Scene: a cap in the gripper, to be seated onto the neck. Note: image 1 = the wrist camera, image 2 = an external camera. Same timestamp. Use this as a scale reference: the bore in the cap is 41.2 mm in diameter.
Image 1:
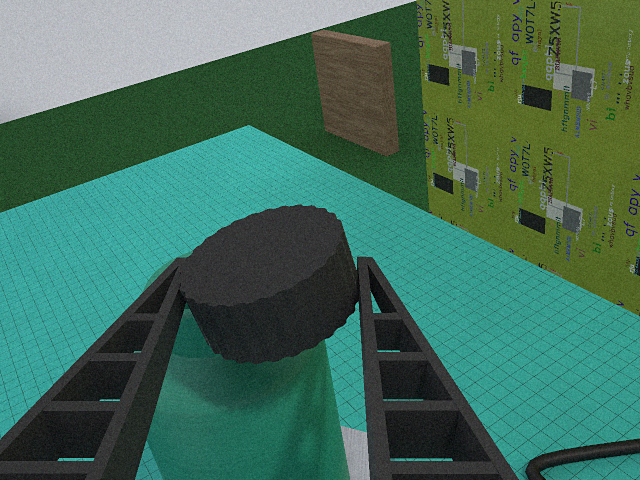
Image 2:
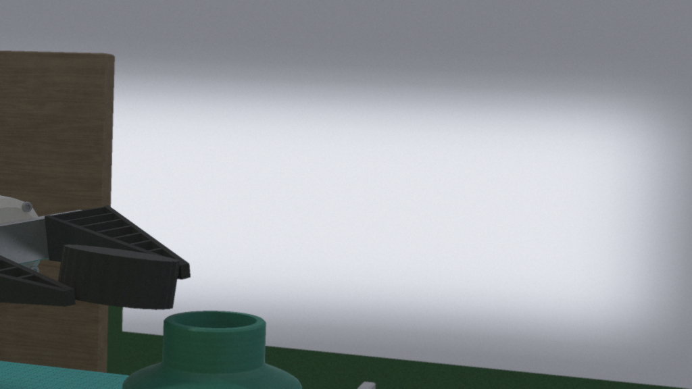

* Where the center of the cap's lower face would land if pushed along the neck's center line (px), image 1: [285, 321]
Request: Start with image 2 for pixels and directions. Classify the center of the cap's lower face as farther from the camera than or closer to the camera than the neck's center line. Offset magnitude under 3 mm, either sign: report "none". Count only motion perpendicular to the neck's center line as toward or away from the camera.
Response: Farther
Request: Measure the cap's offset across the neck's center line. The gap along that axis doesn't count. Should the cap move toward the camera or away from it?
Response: toward
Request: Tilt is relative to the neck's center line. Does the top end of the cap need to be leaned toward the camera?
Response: Yes
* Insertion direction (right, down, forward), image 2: [-0.04, 1.00, 0.07]
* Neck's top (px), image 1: [203, 277]
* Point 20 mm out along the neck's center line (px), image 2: [216, 268]
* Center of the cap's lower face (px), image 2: [115, 300]
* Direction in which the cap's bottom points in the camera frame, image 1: [0.28, 0.82, 0.50]
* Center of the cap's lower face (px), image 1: [282, 305]
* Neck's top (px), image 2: [215, 319]
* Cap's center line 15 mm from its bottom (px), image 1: [264, 261]
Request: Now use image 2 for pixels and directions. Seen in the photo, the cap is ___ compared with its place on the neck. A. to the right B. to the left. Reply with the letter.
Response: B
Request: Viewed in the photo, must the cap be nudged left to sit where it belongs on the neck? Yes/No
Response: No
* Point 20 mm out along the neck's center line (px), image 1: [187, 223]
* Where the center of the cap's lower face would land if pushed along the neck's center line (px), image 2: [114, 314]
